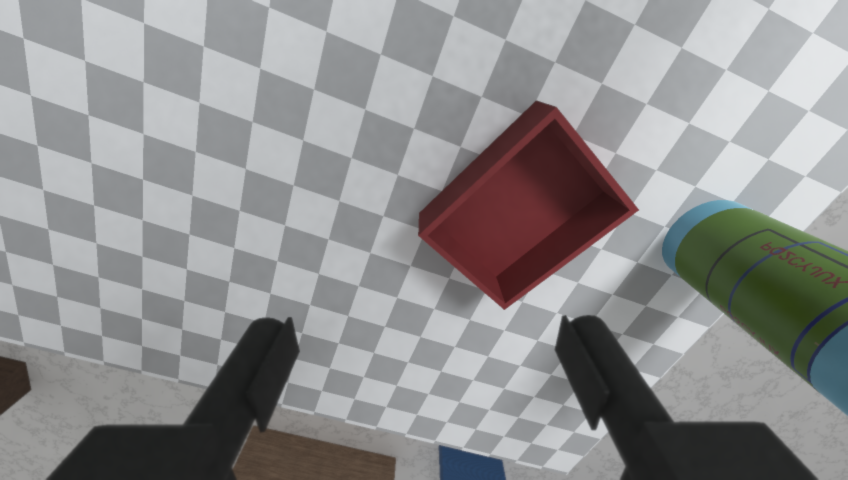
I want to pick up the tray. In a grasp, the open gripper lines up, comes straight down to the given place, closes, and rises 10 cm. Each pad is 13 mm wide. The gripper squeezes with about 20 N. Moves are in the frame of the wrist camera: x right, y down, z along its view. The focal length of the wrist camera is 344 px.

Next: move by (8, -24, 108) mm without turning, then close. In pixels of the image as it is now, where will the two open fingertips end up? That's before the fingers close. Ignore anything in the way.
(375, 245) and (500, 244)

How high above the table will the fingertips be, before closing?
42 mm

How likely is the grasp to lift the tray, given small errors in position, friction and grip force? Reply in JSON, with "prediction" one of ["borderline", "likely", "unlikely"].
{"prediction": "unlikely"}

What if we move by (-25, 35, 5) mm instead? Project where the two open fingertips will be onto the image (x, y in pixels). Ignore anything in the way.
(220, 445) and (469, 444)

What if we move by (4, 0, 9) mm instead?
(320, 326) and (560, 324)
